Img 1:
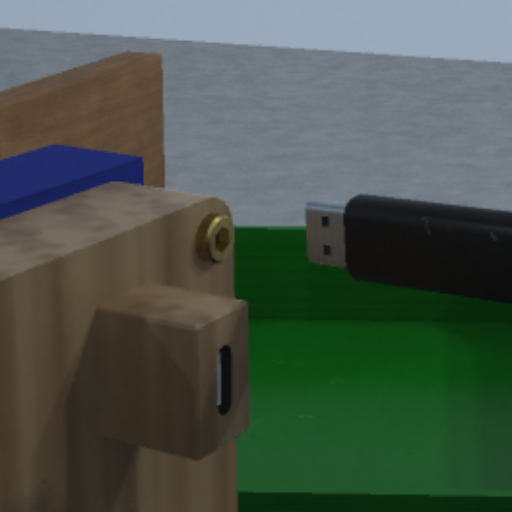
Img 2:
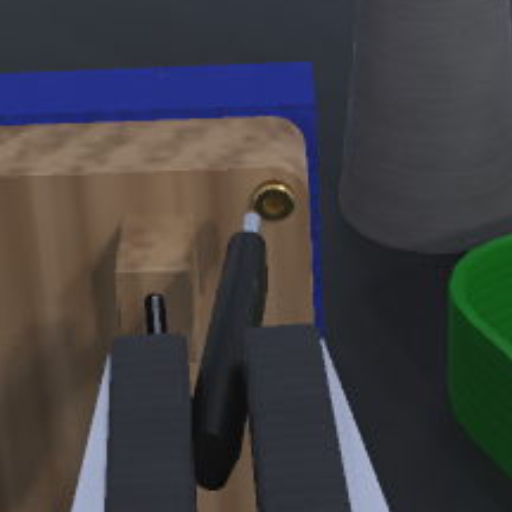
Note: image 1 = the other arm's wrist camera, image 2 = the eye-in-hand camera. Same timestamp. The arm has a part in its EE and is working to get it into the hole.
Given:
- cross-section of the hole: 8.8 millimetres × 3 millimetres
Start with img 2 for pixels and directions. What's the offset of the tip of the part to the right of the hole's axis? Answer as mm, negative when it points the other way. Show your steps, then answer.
Leading end at (253, 237), hole at (155, 318)
Gap along the axis ≈ 2.9 mm
Pushed straight in, it lands at (253, 226)
Its miss has a component of 92.4 px to the right
Scale that way ≈ 6.88 px/mm
Offset = 92.4 / 6.88 = 13.4 mm
Final answer: 13.4

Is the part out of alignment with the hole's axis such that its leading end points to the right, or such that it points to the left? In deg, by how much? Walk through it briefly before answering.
Leading end at (253, 237)
30 mm back along its center line: (228, 363)
If it were straight, that would be at (254, 376)
The difference has a component of 26.2 px to the left
At about 8.35 px/mm, that's 26.2 / 8.35 = 3.1 mm
Its tail end leans asin(3.1 / 30) = 6° that way, so its leading end points to the right
Final answer: Right, 6°

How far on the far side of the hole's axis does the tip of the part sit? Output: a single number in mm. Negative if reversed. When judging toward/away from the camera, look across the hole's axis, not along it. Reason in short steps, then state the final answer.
Img 2: leading end at (253, 237), hole at (155, 318)
Img 1: leading end at (311, 230), hole at (224, 380)
Let g be the gap along the axis, d the offset away from img 2's camera, and s the offset to the right in img 2
s ≈ 13.4 mm
In img 2 it looks -12.3 mm out along the axis: 0.59 g + 0.81 d - 0.05 s = -12.3
In img 1 it looks 6.1 mm out along the axis: 0.85 g + 0.18 d + 0.5 s = 6.1
Solving: g = 2.8 mm, d = -16.4 mm
Final answer: -16.4

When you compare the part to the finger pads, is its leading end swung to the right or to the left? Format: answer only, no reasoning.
Right

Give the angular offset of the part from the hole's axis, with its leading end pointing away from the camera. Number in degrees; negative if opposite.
3
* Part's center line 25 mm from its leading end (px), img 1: (481, 253)
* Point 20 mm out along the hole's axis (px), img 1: (369, 412)
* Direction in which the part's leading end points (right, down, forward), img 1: [-0.83, -0.05, 0.55]
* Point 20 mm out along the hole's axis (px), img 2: (146, 409)
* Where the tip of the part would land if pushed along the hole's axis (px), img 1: (291, 227)

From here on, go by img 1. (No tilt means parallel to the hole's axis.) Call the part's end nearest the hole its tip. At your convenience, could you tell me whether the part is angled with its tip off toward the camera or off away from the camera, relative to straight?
Away

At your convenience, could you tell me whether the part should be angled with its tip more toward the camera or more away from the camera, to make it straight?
Toward
